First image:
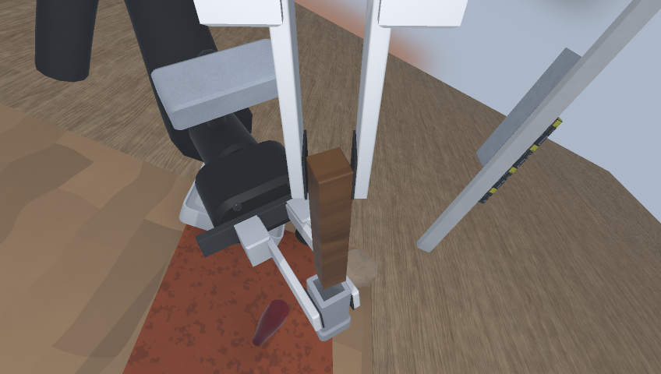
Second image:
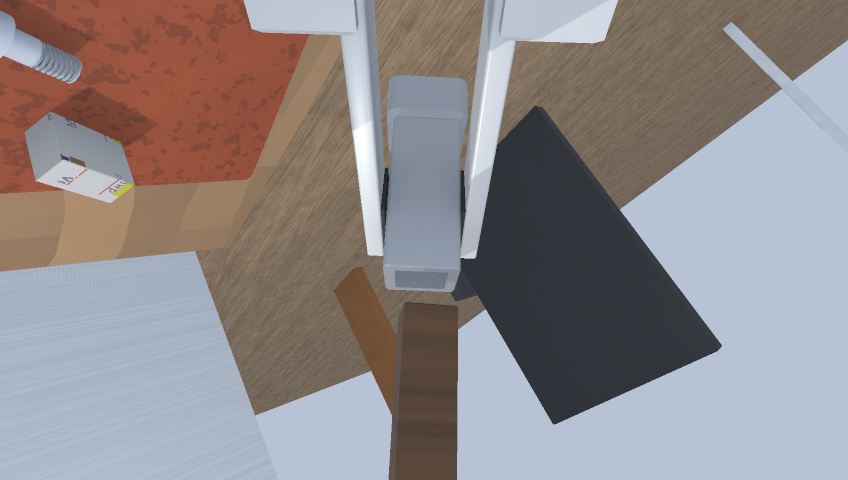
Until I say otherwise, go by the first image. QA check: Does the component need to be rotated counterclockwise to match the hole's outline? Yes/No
Yes
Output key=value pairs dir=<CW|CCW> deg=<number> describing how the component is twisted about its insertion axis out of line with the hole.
dir=CW deg=7.1
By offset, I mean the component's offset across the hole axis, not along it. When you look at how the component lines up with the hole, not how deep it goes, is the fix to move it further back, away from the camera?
No
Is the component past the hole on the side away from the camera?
Yes
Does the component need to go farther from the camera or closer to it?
Closer to the camera, by 2.0 mm.
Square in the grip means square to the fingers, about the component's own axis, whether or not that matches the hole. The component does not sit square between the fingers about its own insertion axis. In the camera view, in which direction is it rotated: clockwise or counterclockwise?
Counterclockwise
